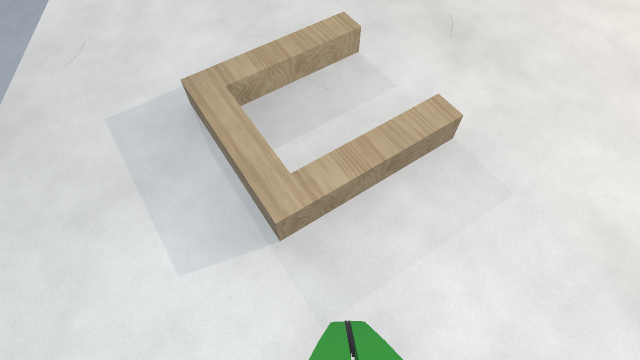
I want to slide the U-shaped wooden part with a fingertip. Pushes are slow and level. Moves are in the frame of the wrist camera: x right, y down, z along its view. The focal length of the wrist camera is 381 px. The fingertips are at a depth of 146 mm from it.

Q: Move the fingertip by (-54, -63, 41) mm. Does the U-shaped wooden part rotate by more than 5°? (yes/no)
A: yes

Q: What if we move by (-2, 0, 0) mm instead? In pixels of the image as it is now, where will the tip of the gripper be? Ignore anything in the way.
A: (342, 325)

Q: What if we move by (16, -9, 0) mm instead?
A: (389, 303)
